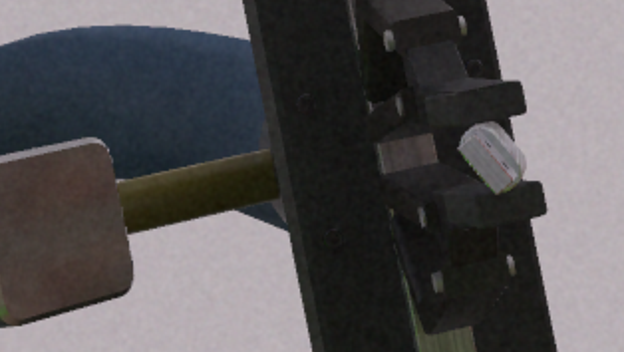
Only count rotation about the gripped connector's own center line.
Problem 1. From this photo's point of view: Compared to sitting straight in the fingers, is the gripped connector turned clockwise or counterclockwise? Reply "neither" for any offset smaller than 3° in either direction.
counterclockwise
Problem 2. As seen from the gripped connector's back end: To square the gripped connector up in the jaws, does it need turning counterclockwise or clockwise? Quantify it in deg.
counterclockwise, 29°
